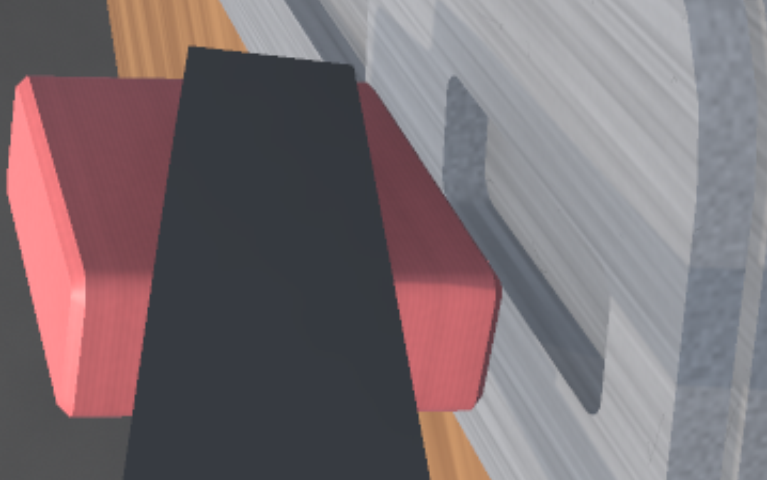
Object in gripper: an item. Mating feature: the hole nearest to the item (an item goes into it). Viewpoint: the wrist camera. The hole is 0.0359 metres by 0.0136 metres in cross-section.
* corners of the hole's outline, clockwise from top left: (448, 65), (612, 276), (598, 429), (441, 196)
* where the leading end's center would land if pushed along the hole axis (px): (524, 221)
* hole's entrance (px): (516, 231)

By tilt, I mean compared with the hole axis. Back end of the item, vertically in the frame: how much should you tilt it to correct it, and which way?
6°, down

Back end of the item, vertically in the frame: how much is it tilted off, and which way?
6°, up
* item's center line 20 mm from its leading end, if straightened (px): (184, 258)

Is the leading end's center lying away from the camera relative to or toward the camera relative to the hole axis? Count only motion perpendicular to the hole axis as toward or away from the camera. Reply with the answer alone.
toward

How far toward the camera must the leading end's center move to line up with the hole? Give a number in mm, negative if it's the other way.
-2
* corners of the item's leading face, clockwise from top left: (374, 87), (504, 286), (481, 404), (357, 189)

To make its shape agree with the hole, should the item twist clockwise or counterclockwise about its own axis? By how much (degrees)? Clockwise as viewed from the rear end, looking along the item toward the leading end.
0 degrees

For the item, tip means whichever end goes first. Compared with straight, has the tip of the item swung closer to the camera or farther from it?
farther
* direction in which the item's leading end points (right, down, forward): [0.98, 0.04, 0.19]
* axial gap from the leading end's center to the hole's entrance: 9 mm
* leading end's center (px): (422, 232)
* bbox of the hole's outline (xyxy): [441, 65, 612, 429]
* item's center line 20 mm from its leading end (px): (185, 232)
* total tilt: 7 degrees
